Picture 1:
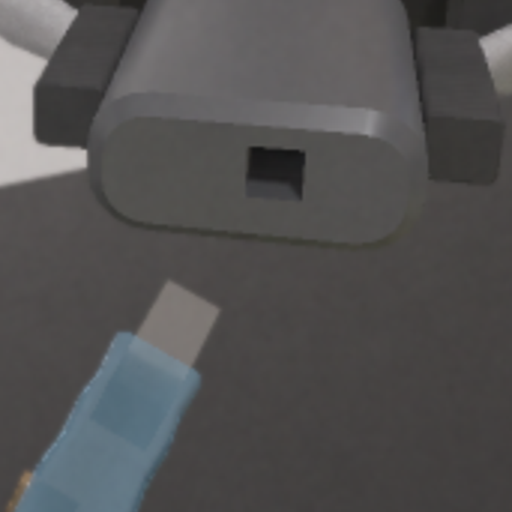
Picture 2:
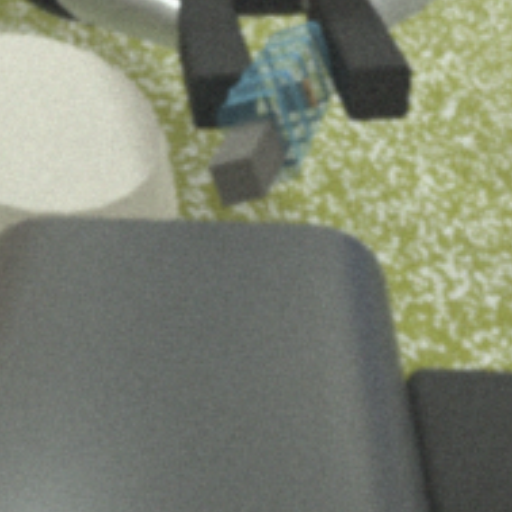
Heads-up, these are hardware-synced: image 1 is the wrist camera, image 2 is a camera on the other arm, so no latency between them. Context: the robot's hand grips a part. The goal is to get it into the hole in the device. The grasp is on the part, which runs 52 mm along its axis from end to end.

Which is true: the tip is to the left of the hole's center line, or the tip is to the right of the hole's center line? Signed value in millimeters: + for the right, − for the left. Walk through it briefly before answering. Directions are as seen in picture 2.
Tip at [236, 182], hole at [156, 279]
Gap along the axis ≈ 26.8 mm
Pushed straight in, it lands at [230, 311]
Its miss has a component of 77.5 px to the right
Scale that way ≈ 9.78 px/mm
Offset = 77.5 / 9.78 = 7.9 mm
So: 7.9
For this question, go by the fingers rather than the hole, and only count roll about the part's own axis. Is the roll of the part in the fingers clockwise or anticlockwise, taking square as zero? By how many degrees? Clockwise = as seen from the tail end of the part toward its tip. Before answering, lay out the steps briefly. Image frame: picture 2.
Across its tip, its midline runs from [228, 160] to [244, 203]
Square in the fingers, that would run from [236, 159] to [236, 204]
So it's rolled about 19° clockwise
So: Clockwise, 19°
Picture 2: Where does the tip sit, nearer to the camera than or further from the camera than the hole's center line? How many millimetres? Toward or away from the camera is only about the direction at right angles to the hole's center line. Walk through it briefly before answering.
Picture 2: tip at [236, 182], hole at [156, 279]
Picture 1: tip at [184, 313], hole at [274, 174]
Let g be the gap along the axis, d the offset away from picture 2's camera, and s the offset to the right in picture 2
s ≈ 7.9 mm
In picture 2 it looks 13.1 mm out along the axis: 0.57 g - 0.82 d + 0.05 s = 13.1
In picture 1 it looks 15.2 mm out along the axis: 0.44 g + 0.89 d + 0.1 s = 15.2
Solving: g = 26.6 mm, d = 3.0 mm
So: Further, 3.0 mm
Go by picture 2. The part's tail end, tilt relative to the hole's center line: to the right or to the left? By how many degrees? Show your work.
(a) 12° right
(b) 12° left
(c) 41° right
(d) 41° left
Tip at [236, 182]
50 mm back along its center line: [303, 62]
If it were straight, that would be at [242, 33]
The difference has a component of 62.7 px to the right
At about 5.98 px/mm, that's 62.7 / 5.98 = 10.5 mm
Its tail end leans asin(10.5 / 50) = 12° that way, so its tip points to the left
So: a
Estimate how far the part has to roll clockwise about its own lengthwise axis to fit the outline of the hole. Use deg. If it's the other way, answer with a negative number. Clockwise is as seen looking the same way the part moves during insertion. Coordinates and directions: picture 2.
-21
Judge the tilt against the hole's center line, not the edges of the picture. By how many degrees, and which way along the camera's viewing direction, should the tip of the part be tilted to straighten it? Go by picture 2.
4° away from the camera
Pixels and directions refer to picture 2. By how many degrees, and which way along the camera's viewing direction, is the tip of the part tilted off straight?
4° toward the camera
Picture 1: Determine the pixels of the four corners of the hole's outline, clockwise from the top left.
[247, 145], [305, 150], [301, 202], [244, 196]
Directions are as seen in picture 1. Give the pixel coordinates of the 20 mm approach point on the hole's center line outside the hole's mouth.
[265, 257]
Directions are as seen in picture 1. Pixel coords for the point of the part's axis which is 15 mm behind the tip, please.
[132, 406]
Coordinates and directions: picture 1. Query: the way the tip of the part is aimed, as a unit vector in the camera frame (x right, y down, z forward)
[0.40, -0.44, 0.81]
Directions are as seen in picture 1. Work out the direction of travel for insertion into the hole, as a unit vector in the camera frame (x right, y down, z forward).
[0.20, -0.38, 0.90]
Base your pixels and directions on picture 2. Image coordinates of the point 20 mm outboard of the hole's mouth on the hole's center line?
[171, 182]
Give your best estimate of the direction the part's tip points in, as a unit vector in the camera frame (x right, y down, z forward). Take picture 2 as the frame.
[-0.23, 0.22, -0.95]
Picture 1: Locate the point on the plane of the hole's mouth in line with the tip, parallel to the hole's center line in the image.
[209, 194]
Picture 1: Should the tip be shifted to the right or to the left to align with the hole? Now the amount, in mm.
Right, 7.3 mm
